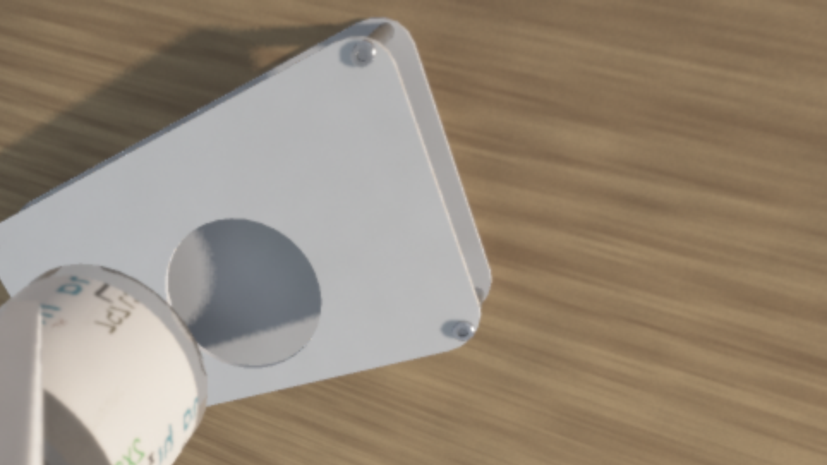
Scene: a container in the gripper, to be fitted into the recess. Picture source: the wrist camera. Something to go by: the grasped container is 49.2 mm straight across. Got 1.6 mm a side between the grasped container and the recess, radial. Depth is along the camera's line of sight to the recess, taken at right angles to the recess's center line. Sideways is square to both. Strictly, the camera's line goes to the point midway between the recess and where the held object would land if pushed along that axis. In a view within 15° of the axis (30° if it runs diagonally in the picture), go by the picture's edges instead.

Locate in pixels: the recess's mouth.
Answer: (239, 297)

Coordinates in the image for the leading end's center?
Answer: (108, 362)

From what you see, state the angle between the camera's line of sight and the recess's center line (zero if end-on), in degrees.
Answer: 33.2°

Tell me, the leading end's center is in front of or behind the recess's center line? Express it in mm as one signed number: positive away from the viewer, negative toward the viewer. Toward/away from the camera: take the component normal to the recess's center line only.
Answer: -23

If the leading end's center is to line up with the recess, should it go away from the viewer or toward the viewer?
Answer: Away

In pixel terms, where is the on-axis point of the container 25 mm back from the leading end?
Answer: (52, 424)

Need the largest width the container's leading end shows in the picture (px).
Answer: 201 px

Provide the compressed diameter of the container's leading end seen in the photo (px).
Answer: 149 px

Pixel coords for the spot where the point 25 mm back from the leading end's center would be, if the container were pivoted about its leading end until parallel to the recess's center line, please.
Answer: (52, 424)

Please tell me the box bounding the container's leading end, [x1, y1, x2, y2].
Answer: [23, 269, 202, 444]

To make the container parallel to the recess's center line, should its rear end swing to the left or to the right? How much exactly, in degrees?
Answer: 0.0°

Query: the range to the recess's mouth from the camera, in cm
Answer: 25.8 cm

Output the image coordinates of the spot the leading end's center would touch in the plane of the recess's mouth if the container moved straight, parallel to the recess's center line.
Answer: (244, 214)
